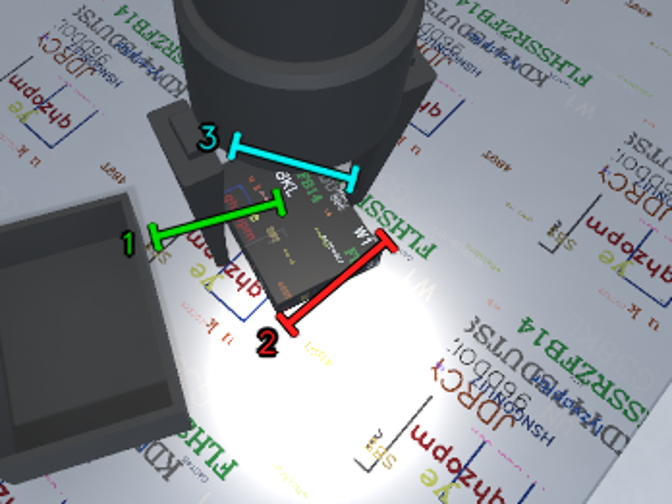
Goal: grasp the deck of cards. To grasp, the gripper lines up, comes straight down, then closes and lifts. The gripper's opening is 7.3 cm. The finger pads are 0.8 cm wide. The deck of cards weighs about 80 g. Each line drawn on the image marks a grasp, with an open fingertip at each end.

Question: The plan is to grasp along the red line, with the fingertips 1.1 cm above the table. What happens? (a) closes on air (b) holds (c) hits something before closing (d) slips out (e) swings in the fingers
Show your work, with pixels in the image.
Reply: Open fingertips: [287, 324] and [386, 240]
Way in: clear.
The fingers overlap it by 0.7 cm from their tips.
They meet a corner or a slope.
That's too steep for friction to hold.
Answer: d
